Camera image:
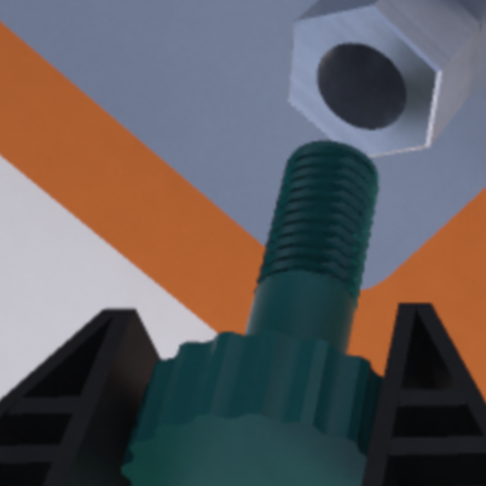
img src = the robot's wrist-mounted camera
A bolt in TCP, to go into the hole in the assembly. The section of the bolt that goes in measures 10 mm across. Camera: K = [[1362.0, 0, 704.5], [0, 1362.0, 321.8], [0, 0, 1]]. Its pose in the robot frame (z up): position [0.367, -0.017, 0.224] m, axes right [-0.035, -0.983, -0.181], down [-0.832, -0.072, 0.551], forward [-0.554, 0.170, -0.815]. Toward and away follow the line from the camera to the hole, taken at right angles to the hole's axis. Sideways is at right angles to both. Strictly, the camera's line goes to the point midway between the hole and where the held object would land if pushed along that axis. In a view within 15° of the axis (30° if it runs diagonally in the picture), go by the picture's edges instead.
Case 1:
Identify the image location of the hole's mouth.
(361, 87)
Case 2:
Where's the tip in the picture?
(333, 171)
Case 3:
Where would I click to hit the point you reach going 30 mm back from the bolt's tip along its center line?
(285, 396)
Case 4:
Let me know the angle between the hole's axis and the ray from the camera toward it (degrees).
34.3°
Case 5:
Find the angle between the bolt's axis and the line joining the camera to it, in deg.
45.7°
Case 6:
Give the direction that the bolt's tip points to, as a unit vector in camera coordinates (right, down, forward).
[-0.02, -0.77, 0.64]
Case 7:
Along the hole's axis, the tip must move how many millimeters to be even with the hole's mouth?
10.1 mm
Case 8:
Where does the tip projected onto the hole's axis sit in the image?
(324, 126)
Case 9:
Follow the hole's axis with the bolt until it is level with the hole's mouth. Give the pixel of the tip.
(369, 130)
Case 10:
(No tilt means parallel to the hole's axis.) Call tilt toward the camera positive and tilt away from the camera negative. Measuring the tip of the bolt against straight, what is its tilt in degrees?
+4.1°
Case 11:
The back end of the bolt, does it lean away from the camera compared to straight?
Yes
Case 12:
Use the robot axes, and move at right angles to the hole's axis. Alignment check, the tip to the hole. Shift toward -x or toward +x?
+x
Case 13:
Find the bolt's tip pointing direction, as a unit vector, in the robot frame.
[0.29, 0.19, -0.94]
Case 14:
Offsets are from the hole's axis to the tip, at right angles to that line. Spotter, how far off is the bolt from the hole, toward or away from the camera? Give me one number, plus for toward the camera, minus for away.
-3.7 mm
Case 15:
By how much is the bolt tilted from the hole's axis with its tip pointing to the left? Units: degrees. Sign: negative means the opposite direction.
19.7
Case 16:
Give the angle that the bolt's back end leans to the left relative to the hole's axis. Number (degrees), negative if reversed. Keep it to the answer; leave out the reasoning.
-19.7
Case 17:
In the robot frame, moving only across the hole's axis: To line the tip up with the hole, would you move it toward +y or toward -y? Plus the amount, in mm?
0.0 mm
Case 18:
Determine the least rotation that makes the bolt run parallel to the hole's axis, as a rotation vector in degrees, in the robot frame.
[-11, 17, 0]
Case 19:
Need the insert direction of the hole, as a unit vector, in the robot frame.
[0.00, 0.00, -1.00]
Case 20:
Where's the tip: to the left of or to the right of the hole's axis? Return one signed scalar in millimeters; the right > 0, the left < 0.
3.8
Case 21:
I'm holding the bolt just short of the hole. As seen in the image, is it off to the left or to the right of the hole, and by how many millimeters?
To the right, 3.8 mm
